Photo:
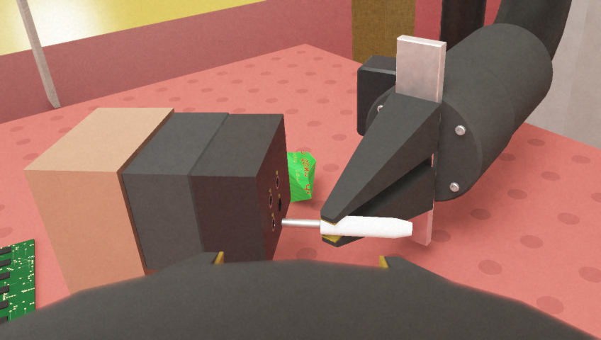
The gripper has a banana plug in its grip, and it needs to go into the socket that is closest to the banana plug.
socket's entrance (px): [273, 224]
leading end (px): [281, 222]
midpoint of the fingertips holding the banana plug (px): [327, 230]
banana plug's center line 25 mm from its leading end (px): [337, 225]
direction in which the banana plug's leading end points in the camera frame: [-0.99, -0.03, 0.16]
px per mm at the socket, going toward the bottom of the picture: 2.3
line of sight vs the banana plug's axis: 79°
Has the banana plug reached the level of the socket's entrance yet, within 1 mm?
no
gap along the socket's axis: 3.3 mm
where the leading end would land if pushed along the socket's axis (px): [274, 222]
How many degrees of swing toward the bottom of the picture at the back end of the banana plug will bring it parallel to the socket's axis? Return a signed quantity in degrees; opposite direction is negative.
-1
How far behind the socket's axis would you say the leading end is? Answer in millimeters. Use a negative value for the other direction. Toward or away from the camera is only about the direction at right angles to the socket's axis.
1.2
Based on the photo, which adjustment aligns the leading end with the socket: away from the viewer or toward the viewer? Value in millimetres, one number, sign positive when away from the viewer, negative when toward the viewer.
-1.2
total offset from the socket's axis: 1.5 mm
